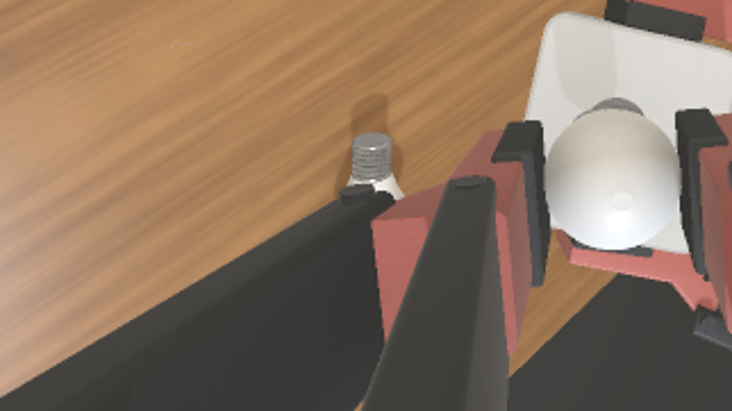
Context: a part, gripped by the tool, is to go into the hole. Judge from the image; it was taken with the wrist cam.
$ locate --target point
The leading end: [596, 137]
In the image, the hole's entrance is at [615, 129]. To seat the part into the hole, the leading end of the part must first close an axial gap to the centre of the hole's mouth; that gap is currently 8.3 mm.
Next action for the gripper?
Tilt the part's rear end 5 degrees left and 5 degrees up in the image, pivoting on its leading end. Move the part 4.7 mm right. Then guide it straight in.
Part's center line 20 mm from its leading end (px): [606, 162]
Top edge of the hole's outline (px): [615, 97]
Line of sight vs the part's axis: 16 degrees
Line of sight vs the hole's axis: 10 degrees
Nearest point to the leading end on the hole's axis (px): [617, 135]
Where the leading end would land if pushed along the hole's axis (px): [596, 130]
